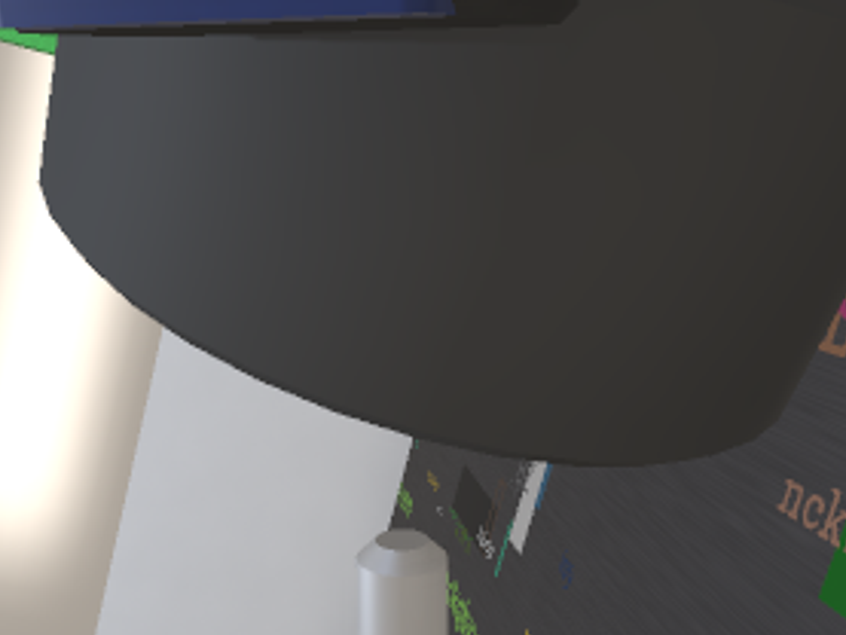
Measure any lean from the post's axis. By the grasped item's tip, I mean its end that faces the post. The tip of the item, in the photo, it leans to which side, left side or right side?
left

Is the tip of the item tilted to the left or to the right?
The tip is tilted to the left.

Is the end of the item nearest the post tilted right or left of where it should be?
left

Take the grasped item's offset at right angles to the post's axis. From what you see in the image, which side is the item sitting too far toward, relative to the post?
The right

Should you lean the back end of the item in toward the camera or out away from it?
away
